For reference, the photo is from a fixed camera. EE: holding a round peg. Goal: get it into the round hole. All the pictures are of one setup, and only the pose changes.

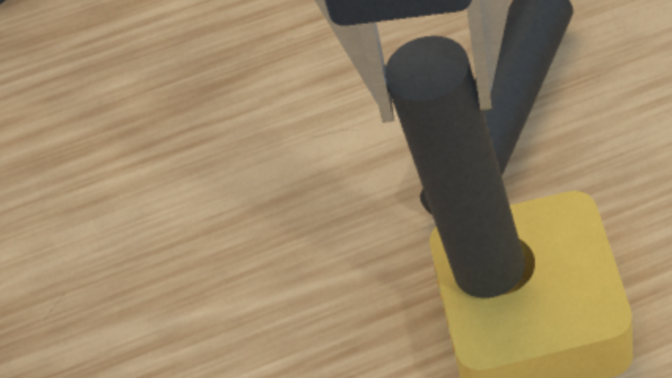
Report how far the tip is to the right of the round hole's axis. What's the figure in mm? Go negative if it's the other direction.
-4.4
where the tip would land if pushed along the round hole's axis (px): (490, 273)
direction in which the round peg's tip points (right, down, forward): [0.12, 0.64, 0.76]
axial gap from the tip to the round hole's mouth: 4.7 mm

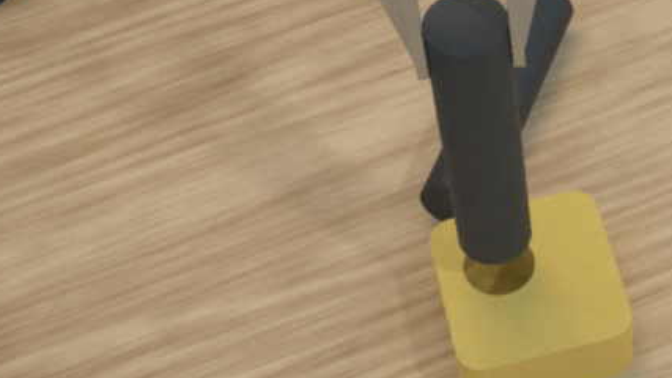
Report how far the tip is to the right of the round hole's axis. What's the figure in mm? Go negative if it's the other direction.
0.0
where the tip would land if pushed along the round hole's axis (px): (499, 264)
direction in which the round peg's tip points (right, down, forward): [0.02, 0.64, 0.77]
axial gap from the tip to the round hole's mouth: 23.6 mm

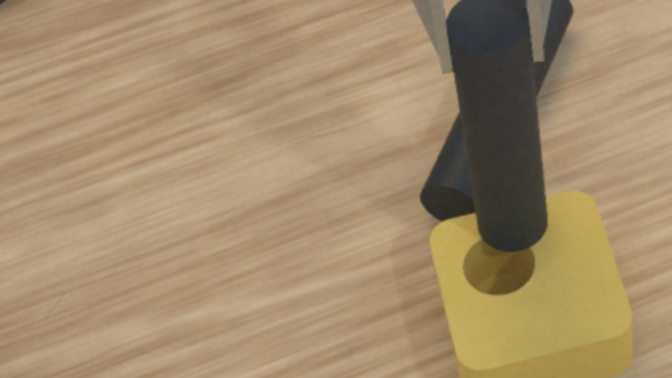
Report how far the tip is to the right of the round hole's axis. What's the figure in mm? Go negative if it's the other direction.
+8.4
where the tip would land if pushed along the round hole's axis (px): (512, 222)
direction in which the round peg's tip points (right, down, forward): [0.02, 0.64, 0.77]
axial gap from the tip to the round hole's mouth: 0.2 mm

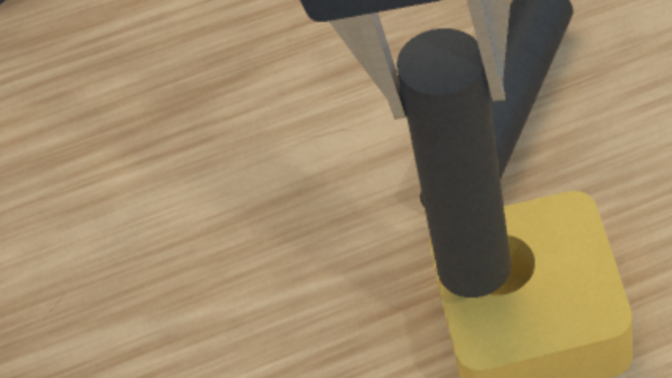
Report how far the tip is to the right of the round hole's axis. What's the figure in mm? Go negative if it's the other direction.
-10.8
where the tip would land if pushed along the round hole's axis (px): (477, 287)
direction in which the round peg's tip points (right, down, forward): [0.02, 0.64, 0.77]
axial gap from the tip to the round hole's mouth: 16.7 mm

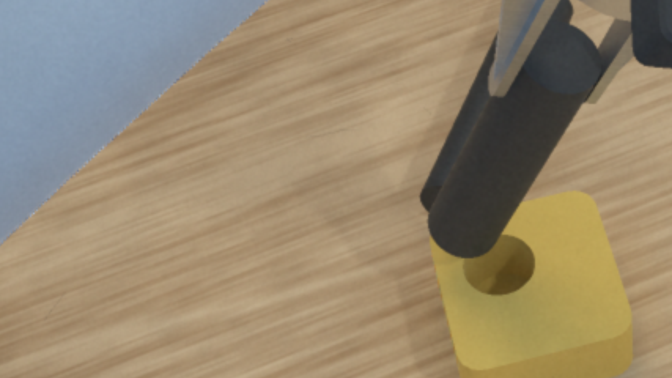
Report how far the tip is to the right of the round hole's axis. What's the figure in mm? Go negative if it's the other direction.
-12.6
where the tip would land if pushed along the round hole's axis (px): (468, 256)
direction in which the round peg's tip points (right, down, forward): [-0.33, 0.52, 0.78]
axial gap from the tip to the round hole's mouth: 24.5 mm

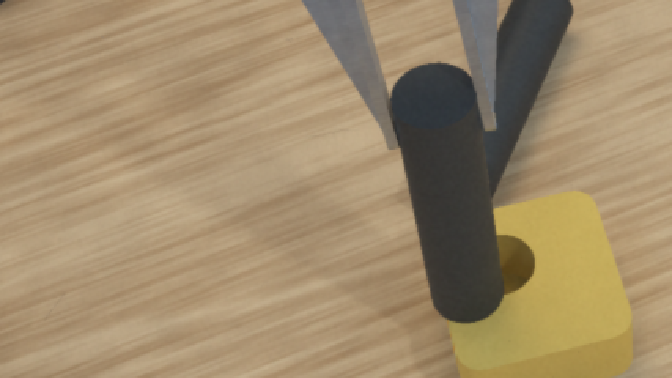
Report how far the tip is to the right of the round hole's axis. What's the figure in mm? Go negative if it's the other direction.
-15.3
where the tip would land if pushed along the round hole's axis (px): (467, 292)
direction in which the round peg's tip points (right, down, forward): [0.02, 0.64, 0.77]
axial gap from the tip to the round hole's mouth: 0.1 mm

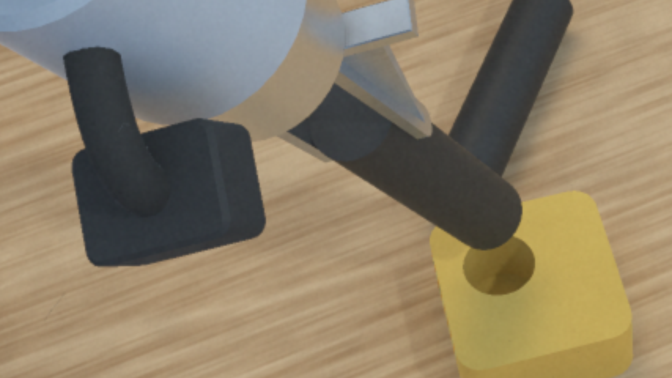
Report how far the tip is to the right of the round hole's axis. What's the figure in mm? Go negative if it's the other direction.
-2.0
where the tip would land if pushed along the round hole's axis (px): (493, 259)
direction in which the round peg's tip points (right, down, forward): [0.28, 0.32, 0.90]
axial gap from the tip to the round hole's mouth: 34.9 mm

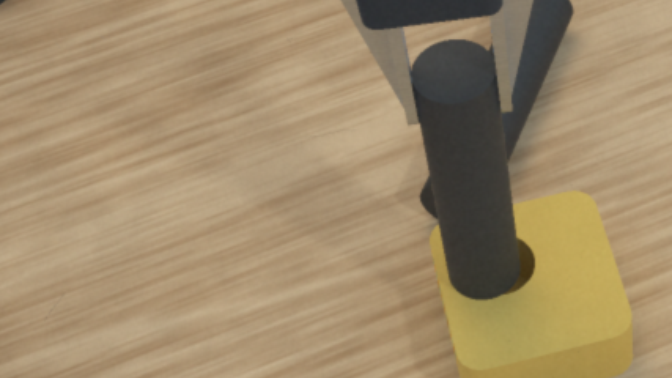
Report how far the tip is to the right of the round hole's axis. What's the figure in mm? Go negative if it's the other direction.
-6.8
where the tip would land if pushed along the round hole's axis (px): (484, 269)
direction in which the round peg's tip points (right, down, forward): [0.02, 0.64, 0.77]
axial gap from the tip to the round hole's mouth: 0.1 mm
